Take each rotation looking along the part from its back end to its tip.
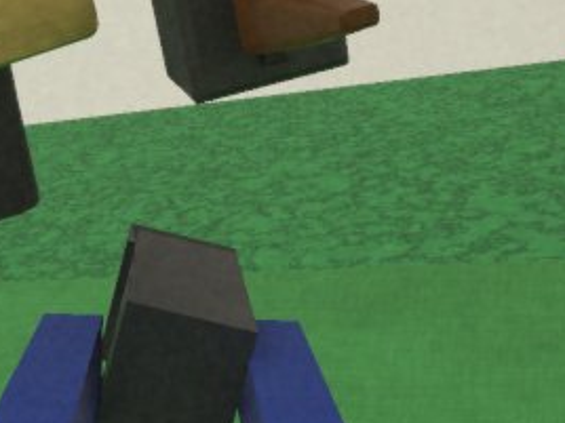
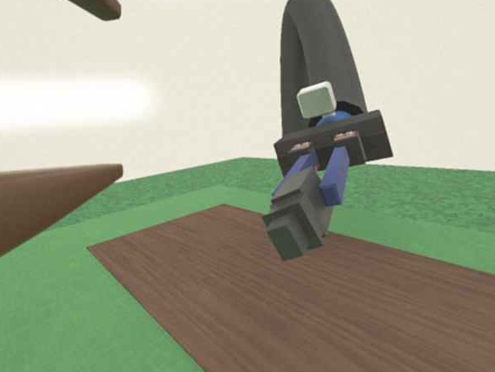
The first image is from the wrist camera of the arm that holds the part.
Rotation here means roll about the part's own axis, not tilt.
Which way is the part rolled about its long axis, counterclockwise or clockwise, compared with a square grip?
Clockwise
